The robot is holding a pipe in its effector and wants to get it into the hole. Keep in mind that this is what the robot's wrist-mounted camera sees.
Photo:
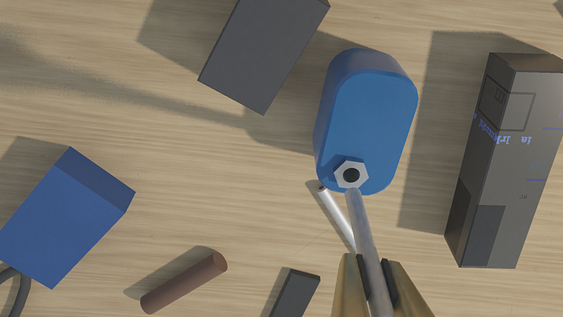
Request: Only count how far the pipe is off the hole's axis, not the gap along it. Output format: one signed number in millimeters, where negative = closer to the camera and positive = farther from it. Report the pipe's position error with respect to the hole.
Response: 3.9
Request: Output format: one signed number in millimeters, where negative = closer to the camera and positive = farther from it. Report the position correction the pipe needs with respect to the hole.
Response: -3.9
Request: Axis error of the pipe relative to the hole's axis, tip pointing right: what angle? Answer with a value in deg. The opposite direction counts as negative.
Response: 0.0
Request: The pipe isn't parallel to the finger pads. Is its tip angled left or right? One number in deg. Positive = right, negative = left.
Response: 0.0
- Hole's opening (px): (351, 175)
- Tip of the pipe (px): (352, 194)
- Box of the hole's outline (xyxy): [342, 167, 359, 182]
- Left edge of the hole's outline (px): (342, 177)
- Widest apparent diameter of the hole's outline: 17 px
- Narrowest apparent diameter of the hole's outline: 15 px
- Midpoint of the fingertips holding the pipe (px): (369, 262)
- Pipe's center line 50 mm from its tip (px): (376, 289)
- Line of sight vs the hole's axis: 31.9 deg
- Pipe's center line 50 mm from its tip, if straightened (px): (376, 289)
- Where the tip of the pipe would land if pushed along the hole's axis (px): (350, 184)
